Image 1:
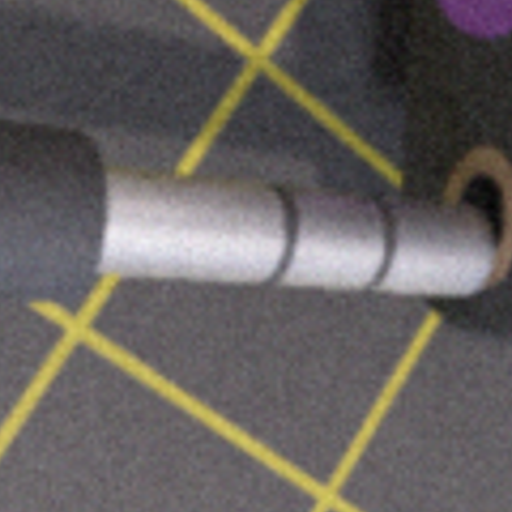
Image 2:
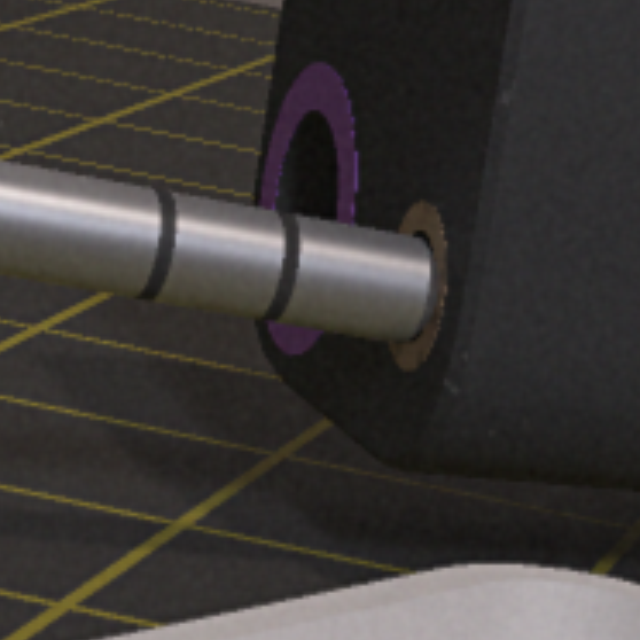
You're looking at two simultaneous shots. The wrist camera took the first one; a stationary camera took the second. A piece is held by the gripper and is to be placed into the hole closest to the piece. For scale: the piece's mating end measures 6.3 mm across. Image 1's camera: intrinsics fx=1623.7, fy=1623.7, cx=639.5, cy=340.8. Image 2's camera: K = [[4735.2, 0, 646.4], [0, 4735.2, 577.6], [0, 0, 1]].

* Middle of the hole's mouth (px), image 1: [479, 218]
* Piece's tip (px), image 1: [474, 251]
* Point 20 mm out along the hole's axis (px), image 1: [217, 193]
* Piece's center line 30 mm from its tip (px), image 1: [67, 216]
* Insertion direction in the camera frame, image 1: [0.76, 0.03, 0.64]
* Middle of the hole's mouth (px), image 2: [416, 286]
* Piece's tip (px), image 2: [423, 293]
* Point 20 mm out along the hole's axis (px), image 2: [90, 253]
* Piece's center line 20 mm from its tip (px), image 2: [99, 235]
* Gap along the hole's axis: 0.3 mm
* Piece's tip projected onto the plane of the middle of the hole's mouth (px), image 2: [428, 294]
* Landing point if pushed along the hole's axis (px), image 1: [478, 251]

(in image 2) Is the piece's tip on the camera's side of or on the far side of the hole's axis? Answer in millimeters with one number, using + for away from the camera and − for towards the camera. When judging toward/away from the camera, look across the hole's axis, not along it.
-2.3

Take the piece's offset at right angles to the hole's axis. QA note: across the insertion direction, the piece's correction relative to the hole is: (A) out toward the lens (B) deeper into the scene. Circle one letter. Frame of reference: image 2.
B

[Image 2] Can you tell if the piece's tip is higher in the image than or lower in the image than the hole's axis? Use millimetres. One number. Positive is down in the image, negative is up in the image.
0.4

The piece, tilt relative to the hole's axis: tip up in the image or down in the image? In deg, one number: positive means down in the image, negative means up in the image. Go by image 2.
4
